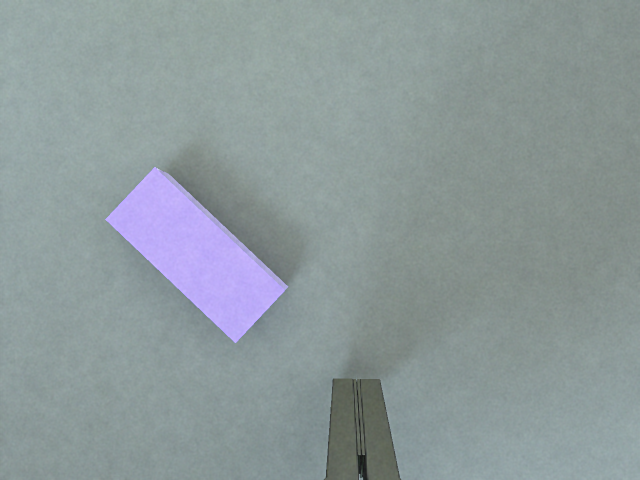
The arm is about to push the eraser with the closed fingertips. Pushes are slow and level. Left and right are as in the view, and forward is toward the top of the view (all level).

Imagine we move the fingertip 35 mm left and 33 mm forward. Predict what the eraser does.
It slides along with almost no turn.

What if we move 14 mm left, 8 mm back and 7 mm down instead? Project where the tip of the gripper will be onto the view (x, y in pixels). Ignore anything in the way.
(309, 408)

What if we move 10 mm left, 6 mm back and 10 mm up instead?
(321, 425)

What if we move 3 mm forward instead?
(355, 379)
